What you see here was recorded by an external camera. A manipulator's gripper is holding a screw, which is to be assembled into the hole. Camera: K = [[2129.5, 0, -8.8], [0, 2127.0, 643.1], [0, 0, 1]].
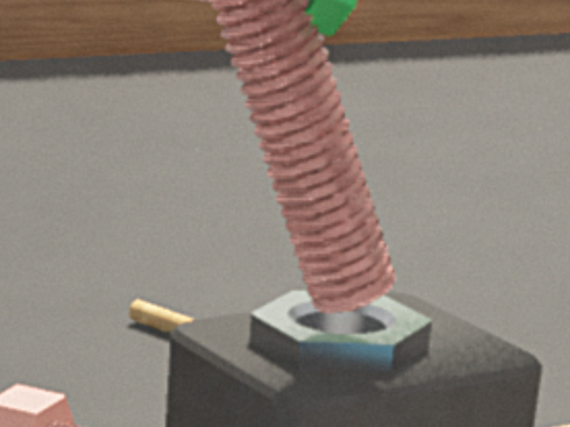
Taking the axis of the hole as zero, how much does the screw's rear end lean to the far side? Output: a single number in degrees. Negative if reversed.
-7

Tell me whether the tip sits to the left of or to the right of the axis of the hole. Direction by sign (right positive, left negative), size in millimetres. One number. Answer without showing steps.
+2.3

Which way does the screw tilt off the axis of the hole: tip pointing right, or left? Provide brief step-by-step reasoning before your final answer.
Tip at (353, 292)
50 mm back along its center line: (287, 83)
If it were straight, that would be at (375, 64)
The difference has a component of 85.6 px left
At about 4.79 px/mm, that's 85.6 / 4.79 = 17.9 mm
Its rear end leans asin(17.9 / 50) = 21° that way, so its tip points right
=> right

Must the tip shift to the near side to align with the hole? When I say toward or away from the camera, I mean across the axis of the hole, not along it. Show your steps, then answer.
Tip at (353, 292), hole at (341, 316)
Gap along the axis ≈ 9.7 mm
Pushed straight in, it lands at (349, 334)
Its miss has a component of 17.1 px to the near side
Scale that way ≈ 1.42 px/mm
Offset = 17.1 / 1.42 = 12.0 mm
=> no
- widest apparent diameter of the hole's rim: 91 px
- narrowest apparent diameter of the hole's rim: 29 px
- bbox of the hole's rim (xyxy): [296, 302, 387, 331]
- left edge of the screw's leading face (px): (314, 303)
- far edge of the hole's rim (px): (342, 302)
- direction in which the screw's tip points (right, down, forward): [0.36, 0.80, 0.47]
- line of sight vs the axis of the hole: 72°
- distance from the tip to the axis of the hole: 12.2 mm
